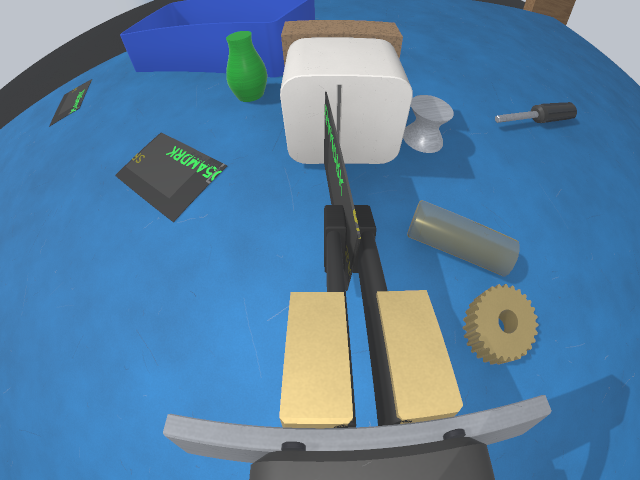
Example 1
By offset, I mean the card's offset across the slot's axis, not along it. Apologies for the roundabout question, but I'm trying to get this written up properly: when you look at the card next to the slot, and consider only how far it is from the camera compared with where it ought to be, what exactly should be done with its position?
Move it closer to the camera
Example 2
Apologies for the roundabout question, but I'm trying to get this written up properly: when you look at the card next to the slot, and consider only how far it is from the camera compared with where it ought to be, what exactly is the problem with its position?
It's too far from the camera
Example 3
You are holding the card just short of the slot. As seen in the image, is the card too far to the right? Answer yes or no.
No
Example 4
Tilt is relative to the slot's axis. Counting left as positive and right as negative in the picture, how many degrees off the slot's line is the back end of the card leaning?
-6.9°
